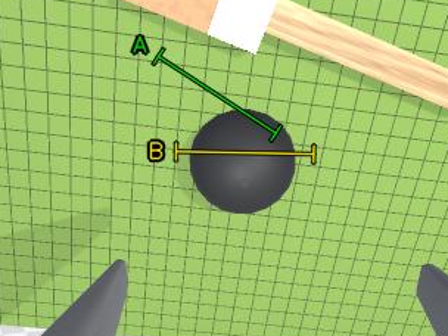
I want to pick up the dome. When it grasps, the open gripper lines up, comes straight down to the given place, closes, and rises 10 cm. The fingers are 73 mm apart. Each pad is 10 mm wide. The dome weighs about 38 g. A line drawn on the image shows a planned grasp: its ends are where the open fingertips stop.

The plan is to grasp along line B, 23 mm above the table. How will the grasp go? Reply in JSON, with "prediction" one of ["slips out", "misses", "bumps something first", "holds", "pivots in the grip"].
{"prediction": "slips out"}
